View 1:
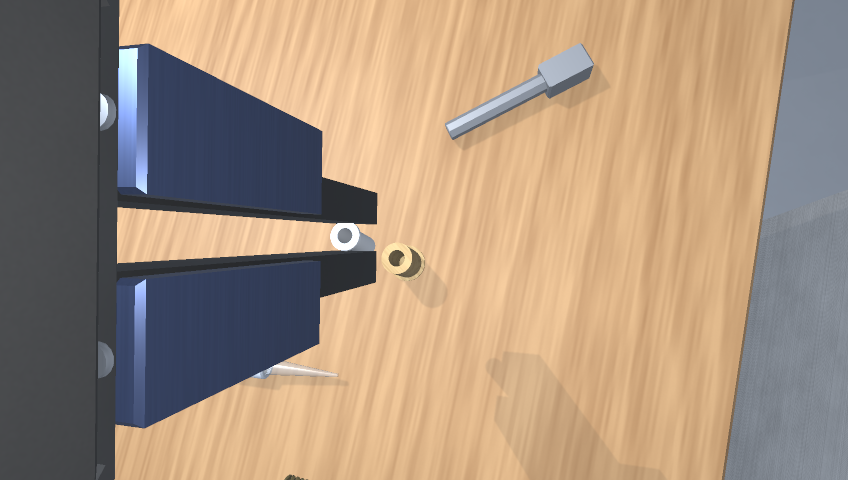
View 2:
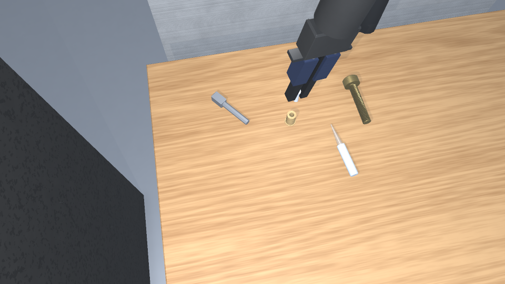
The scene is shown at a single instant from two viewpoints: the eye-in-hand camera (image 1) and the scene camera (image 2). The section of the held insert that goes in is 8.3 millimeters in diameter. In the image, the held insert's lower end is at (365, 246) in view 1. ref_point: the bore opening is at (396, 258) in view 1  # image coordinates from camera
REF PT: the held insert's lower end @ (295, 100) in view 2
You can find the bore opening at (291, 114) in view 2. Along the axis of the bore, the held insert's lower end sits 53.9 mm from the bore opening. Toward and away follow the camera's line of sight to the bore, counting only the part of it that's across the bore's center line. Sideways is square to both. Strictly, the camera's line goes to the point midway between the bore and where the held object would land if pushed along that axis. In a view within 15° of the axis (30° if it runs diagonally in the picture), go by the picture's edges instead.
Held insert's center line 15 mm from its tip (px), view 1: (355, 240)
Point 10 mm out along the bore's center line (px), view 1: (392, 256)
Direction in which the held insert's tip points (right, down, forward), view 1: [0.17, 0.15, 0.97]
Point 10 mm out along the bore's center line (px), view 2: (292, 112)
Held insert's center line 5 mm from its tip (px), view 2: (296, 98)
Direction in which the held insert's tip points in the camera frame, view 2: [0.01, 0.42, 0.91]
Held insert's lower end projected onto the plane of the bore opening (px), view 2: (292, 114)
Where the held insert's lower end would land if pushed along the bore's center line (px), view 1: (396, 259)
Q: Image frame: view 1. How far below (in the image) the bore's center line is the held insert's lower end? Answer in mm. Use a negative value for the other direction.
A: +0.7
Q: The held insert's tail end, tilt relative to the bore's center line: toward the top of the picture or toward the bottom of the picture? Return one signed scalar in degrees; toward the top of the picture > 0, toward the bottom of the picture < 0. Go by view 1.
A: +1
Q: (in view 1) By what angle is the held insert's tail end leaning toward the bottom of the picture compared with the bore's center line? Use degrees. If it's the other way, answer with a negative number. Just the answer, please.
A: -1
